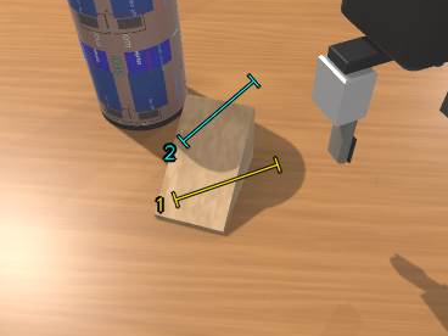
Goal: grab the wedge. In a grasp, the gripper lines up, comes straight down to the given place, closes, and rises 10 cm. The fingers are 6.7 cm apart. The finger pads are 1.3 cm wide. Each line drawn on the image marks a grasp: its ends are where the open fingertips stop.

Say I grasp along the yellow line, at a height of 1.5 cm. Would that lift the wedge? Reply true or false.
false
